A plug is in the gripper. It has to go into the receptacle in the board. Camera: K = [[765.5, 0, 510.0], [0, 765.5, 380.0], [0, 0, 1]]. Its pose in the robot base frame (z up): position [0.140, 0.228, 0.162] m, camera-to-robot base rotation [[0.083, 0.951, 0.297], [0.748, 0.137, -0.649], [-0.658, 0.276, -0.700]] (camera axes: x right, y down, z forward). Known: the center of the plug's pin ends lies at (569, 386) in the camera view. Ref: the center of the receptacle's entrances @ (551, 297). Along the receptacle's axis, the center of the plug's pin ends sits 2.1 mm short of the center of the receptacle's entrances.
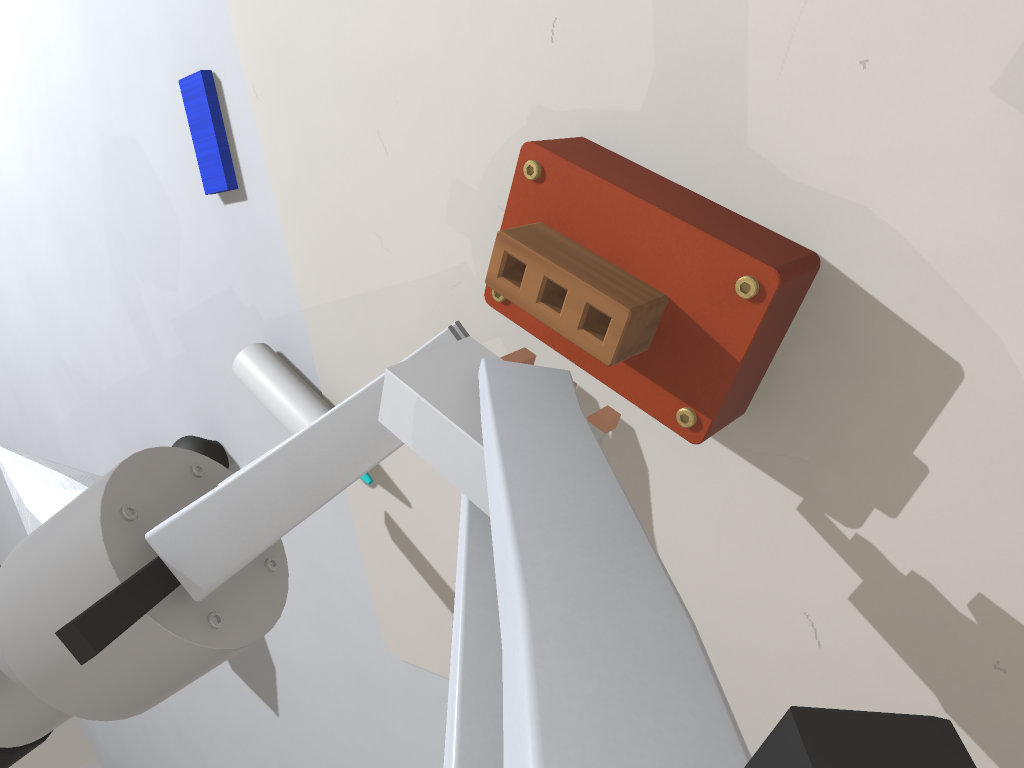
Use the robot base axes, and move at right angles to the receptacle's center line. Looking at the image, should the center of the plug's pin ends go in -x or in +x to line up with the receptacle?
-x
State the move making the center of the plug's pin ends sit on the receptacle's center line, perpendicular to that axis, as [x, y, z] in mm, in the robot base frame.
[-18.8, -4.8, 0.0]
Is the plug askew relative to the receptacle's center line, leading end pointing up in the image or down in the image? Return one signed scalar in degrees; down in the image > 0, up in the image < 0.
-1
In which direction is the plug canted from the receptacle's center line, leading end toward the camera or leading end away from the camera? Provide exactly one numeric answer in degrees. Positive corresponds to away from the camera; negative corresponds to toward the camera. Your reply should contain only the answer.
-2
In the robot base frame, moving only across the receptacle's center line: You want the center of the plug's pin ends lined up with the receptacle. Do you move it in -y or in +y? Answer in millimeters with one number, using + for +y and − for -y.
-4.8
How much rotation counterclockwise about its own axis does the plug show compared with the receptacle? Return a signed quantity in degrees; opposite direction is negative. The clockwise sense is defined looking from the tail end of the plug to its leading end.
0
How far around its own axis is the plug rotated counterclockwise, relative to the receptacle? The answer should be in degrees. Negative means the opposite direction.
0
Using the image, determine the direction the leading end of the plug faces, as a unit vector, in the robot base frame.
[-0.03, 0.02, -1.00]
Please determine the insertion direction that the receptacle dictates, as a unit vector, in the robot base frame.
[0.00, 0.00, -1.00]
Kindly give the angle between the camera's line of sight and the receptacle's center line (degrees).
41
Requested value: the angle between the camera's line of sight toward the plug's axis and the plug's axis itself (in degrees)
44
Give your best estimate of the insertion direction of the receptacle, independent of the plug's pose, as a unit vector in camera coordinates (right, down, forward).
[0.66, -0.28, 0.70]
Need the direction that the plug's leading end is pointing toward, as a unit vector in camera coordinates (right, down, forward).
[0.67, -0.31, 0.68]
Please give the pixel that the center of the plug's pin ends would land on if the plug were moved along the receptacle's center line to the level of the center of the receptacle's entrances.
(574, 383)
